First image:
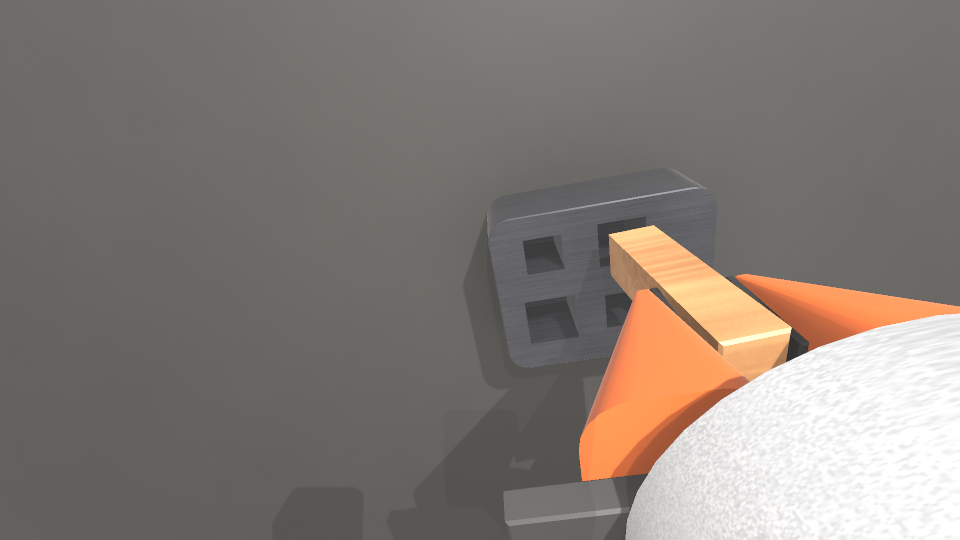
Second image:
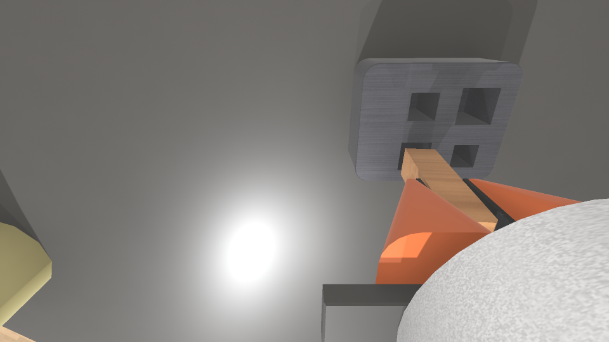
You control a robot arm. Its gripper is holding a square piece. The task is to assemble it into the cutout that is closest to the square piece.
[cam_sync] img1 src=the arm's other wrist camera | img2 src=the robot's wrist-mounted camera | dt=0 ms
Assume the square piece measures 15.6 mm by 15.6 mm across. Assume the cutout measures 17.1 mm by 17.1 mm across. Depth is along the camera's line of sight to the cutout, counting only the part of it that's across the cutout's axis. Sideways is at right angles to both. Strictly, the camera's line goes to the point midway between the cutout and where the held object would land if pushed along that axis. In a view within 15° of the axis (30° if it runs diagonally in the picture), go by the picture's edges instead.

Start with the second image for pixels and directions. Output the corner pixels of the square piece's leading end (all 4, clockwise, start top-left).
[406, 149], [433, 150], [427, 173], [402, 172]

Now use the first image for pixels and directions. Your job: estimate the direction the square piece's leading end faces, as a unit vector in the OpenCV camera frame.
[-0.09, -0.42, 0.90]

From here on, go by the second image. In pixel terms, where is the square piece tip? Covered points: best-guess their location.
[417, 161]

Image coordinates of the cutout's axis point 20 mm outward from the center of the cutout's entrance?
[428, 172]

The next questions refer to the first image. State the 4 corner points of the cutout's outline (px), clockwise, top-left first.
[597, 224], [645, 216], [646, 259], [600, 267]

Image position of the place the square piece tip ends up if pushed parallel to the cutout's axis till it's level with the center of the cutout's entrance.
[624, 242]

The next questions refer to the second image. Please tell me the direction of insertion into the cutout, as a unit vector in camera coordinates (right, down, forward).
[0.00, -0.44, 0.90]

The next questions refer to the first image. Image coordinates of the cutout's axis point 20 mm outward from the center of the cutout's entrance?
[640, 266]

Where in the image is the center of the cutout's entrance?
[622, 242]

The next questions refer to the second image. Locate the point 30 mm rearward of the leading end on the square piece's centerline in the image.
[434, 188]

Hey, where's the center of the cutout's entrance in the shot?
[414, 156]

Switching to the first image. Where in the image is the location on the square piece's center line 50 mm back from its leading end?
[713, 327]

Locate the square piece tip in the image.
[630, 249]

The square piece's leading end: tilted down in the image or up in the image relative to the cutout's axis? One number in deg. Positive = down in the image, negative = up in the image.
1

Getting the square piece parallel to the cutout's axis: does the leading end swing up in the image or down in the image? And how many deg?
Up, 1 degree

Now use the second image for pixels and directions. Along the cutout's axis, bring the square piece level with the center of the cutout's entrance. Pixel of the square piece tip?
[412, 156]
